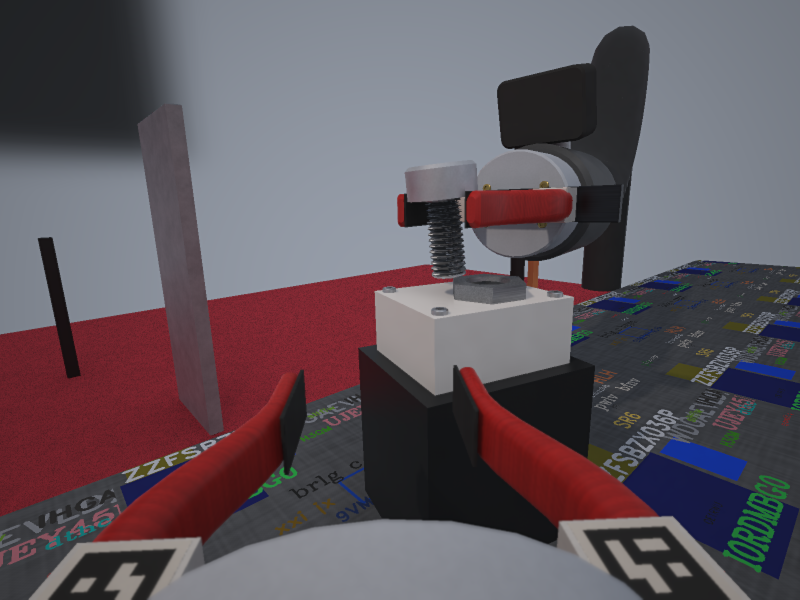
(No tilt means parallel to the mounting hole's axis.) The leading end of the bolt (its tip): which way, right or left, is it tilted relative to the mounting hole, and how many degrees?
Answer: Right, 5°
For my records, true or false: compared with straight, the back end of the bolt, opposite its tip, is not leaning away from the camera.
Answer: True
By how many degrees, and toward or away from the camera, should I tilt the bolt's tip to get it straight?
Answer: 4 degrees, toward the camera.
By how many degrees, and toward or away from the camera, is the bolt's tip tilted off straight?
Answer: 4 degrees, away from the camera.
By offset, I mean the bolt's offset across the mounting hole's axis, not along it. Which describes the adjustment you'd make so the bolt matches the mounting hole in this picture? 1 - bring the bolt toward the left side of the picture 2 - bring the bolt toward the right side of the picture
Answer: 2
